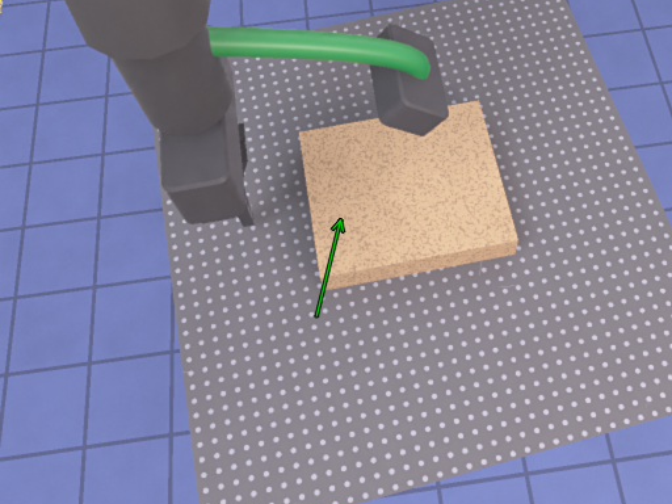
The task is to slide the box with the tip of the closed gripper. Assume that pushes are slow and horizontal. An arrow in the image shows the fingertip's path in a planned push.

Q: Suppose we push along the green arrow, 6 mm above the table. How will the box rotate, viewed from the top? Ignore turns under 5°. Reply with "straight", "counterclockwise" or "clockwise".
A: clockwise
